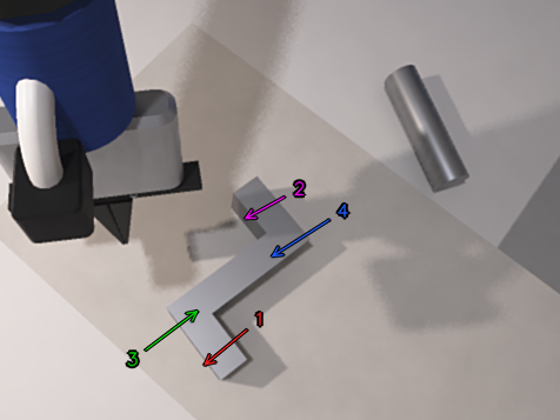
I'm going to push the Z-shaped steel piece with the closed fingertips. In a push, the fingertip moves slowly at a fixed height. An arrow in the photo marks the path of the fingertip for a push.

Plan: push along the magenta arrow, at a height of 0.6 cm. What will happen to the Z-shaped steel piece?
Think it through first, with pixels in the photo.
The push goes from [284, 197] to [245, 218].
In the photo, it goes mostly left.
The center of mass is at [238, 277].
The push's line passes above the center of mass.
Pushing left, above the center of mass, turns it counterclockwise.
Answer: It slides, and turns counterclockwise by about 10° (seen from above).
